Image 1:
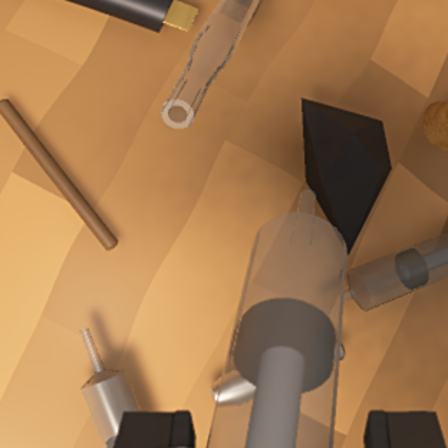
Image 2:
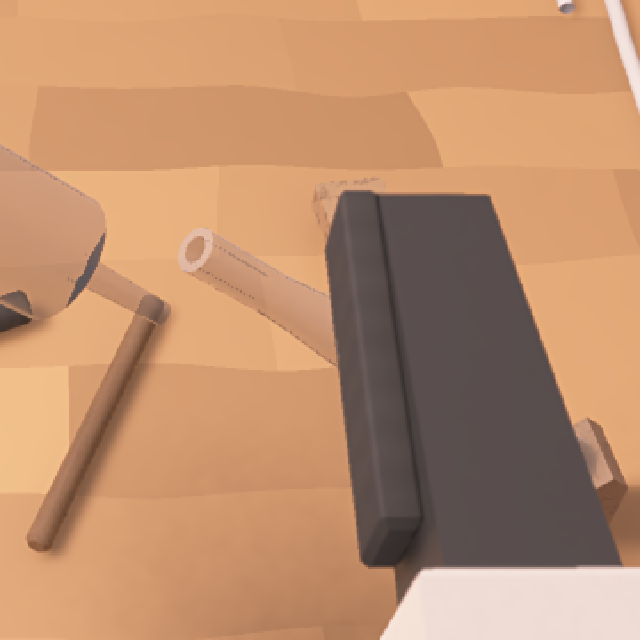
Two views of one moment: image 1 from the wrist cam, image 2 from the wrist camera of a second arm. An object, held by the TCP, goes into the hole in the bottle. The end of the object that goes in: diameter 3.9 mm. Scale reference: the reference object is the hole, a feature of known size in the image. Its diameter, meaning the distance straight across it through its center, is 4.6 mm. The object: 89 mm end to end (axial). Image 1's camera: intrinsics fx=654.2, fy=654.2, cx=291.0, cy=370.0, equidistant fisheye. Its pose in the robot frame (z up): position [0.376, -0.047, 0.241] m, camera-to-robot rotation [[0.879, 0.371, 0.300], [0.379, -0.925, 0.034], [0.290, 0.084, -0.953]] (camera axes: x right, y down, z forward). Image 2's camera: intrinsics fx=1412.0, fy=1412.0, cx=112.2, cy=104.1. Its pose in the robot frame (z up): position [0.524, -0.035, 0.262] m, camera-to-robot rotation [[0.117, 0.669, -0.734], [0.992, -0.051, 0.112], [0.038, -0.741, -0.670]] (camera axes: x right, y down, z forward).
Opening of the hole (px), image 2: (195, 249)
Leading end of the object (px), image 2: (162, 313)
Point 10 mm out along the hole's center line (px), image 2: (151, 224)
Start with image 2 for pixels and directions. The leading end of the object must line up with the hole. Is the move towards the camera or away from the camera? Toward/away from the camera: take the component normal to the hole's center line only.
Away
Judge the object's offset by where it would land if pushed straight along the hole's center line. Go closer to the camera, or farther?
Farther.
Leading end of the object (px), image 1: (308, 195)
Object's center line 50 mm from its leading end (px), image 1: (279, 382)
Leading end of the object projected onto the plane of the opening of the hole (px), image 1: (315, 140)
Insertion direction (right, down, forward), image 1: [0.09, -0.75, 0.65]
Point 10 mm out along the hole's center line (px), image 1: (167, 134)
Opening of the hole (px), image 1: (177, 114)
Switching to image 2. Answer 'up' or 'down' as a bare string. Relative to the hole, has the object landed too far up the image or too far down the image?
down
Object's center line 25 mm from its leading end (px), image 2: (21, 236)
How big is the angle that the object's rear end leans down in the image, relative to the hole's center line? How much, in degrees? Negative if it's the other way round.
-0.7
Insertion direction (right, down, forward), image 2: [0.72, 0.45, 0.53]
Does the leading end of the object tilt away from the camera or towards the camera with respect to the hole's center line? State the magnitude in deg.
Towards, 0.4°
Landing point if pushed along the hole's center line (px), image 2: (278, 375)
